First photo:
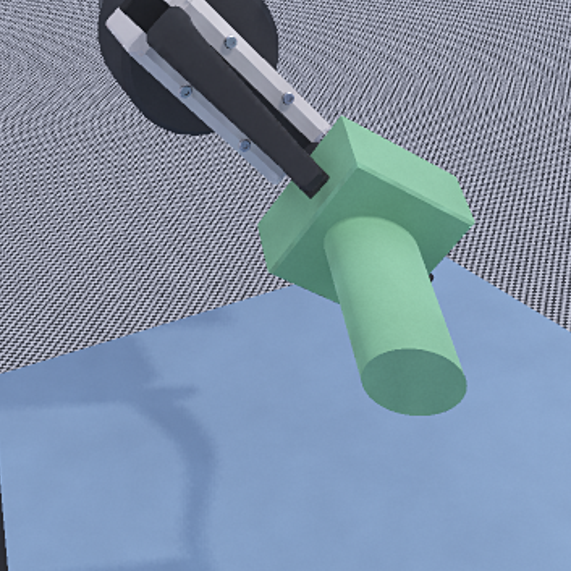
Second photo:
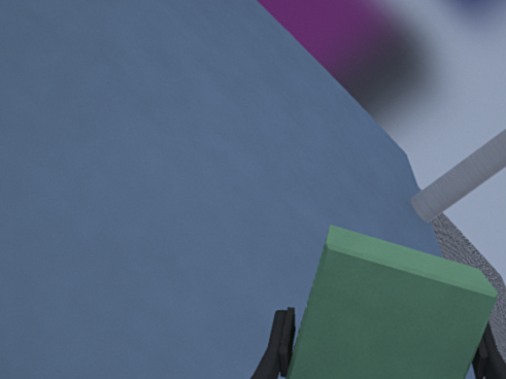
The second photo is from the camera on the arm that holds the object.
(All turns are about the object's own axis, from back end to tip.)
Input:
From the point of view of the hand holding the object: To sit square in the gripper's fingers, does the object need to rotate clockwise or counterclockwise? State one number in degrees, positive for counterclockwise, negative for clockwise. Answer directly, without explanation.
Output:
16
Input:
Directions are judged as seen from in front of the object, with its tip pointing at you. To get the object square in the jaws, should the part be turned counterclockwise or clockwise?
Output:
clockwise
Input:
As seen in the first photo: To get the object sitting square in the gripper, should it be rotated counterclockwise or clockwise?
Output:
clockwise
